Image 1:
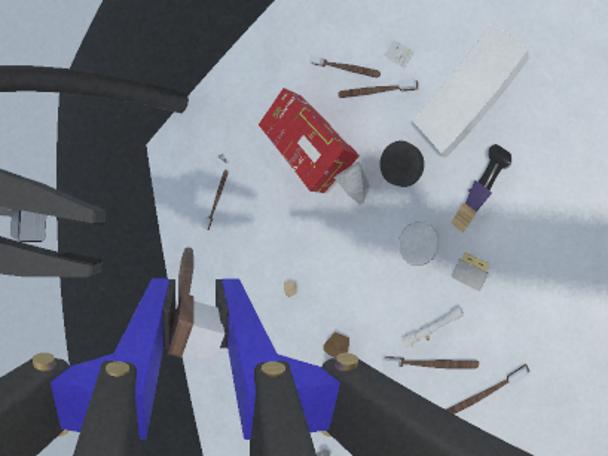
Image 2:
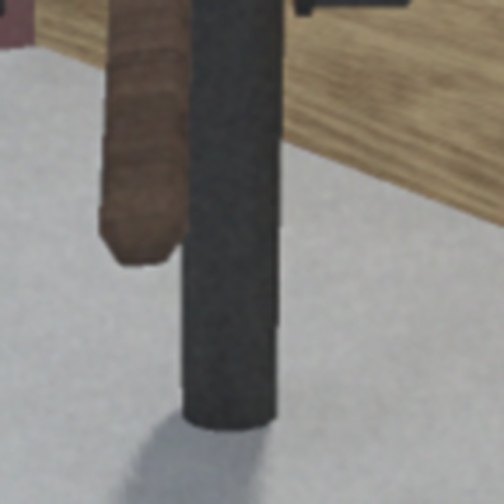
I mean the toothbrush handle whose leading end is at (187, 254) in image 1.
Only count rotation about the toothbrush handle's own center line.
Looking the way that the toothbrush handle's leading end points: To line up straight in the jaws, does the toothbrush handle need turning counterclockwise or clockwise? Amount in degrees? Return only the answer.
counterclockwise, 17 deg

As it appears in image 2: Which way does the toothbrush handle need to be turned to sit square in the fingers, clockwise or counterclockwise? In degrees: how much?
clockwise, 17 deg
